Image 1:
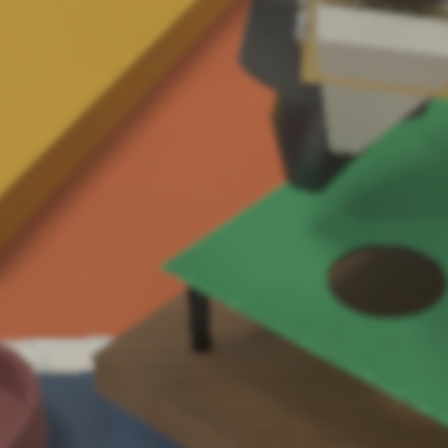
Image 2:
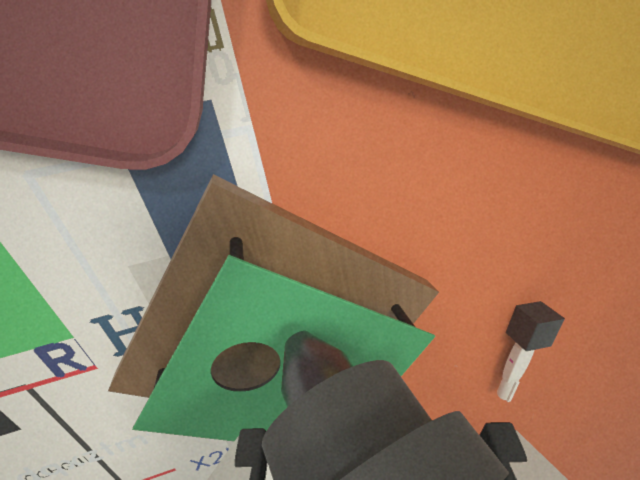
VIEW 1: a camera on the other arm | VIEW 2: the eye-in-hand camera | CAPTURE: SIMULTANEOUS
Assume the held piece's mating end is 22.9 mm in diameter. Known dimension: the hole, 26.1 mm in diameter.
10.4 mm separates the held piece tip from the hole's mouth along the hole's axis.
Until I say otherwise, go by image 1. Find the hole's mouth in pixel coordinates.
(387, 280)
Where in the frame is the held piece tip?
(305, 184)
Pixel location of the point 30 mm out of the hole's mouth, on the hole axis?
(392, 162)
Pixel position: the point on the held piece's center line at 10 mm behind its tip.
(316, 143)
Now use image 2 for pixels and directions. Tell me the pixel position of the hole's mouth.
(246, 367)
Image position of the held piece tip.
(297, 340)
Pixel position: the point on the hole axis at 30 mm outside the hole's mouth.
(250, 446)
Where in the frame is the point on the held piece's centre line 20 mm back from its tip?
(325, 394)
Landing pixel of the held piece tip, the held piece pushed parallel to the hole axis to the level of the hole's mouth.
(292, 319)
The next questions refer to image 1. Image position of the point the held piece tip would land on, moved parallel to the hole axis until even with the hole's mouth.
(305, 222)
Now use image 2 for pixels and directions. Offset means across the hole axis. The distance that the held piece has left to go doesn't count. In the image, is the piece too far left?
No
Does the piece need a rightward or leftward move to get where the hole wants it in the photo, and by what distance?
Leftward, 19.2 mm
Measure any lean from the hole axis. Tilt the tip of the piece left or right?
Right
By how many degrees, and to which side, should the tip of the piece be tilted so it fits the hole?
13° to the right
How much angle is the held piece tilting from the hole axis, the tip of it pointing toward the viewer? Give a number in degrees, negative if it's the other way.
13
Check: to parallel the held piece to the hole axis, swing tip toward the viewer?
No
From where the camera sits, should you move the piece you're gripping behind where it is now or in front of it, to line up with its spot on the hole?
Behind
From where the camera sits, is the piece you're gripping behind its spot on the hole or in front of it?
In front
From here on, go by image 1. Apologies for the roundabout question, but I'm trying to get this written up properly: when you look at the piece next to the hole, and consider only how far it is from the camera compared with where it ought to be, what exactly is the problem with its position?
It's too far from the camera
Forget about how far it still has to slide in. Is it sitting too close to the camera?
No
